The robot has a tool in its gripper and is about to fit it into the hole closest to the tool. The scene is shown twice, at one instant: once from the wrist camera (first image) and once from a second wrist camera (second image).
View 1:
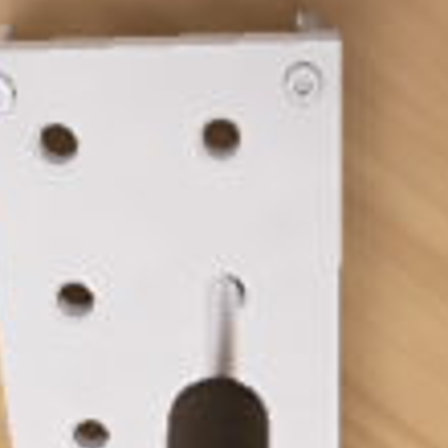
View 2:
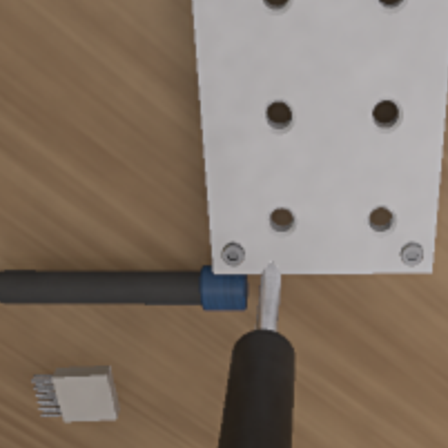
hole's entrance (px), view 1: [221, 141]
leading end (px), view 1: [223, 273]
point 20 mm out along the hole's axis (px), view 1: [221, 191]
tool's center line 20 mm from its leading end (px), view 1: [221, 341]
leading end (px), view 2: [272, 263]
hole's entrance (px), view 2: [281, 221]
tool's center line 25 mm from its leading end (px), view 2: [267, 317]
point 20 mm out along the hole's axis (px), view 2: [276, 255]
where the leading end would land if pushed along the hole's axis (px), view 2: [281, 201]
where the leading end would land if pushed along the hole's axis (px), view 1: [222, 174]
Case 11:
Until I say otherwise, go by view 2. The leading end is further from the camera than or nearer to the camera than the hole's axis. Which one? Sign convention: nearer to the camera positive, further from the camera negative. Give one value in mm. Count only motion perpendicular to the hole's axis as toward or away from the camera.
5.0
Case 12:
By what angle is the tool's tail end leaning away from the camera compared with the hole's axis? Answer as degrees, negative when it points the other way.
0
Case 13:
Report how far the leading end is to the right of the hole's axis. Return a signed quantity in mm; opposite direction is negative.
-0.7
